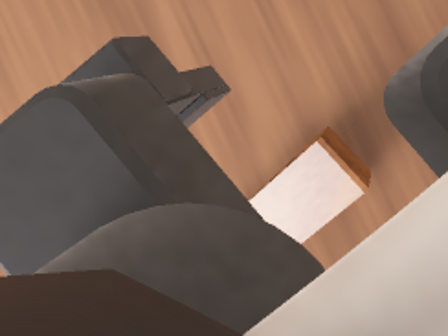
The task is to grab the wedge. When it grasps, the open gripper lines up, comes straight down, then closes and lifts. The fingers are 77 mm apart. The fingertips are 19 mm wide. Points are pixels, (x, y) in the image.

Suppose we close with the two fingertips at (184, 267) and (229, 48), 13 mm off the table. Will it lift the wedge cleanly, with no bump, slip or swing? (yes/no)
no
